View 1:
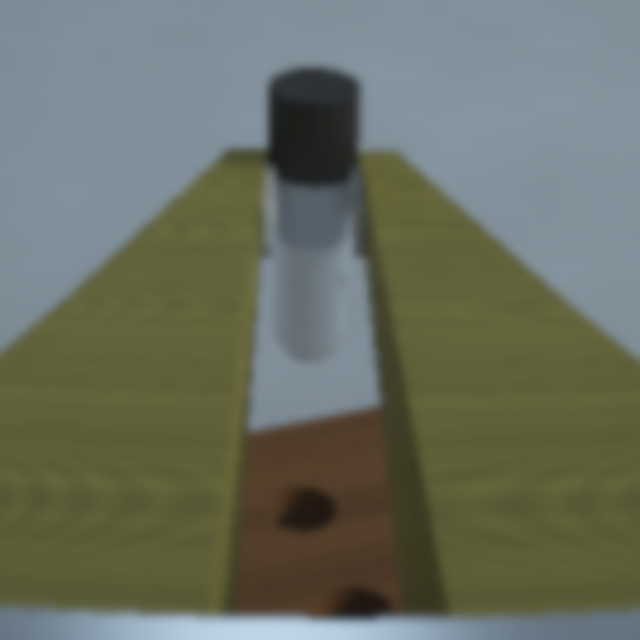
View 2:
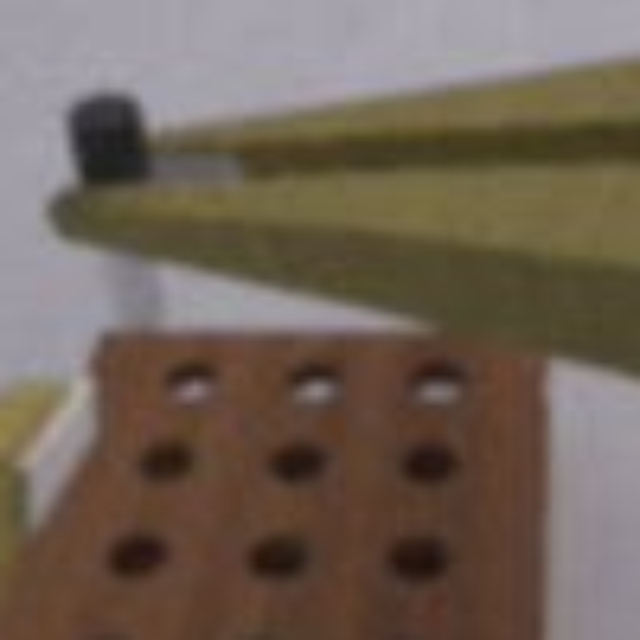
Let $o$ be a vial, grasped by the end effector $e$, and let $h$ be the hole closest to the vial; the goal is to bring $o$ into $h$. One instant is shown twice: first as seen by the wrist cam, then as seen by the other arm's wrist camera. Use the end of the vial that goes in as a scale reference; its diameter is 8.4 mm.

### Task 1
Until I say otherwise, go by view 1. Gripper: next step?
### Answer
It's lined up and straight, so slide it straight in.
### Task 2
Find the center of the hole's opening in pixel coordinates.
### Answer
(302, 509)
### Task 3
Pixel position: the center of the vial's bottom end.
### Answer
(307, 355)
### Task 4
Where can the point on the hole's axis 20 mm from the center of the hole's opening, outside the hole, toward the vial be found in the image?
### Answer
(304, 395)
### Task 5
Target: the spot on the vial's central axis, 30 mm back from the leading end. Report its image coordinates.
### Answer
(313, 141)
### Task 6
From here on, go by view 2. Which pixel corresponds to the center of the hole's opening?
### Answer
(166, 461)
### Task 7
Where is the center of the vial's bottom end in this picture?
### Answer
(142, 326)
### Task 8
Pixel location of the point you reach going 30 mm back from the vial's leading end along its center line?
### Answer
(111, 154)
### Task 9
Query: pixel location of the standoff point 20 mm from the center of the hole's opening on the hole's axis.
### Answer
(147, 361)
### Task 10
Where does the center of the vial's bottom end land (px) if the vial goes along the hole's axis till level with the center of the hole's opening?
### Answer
(166, 459)
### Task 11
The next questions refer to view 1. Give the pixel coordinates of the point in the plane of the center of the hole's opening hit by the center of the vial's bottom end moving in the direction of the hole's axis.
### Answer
(305, 508)
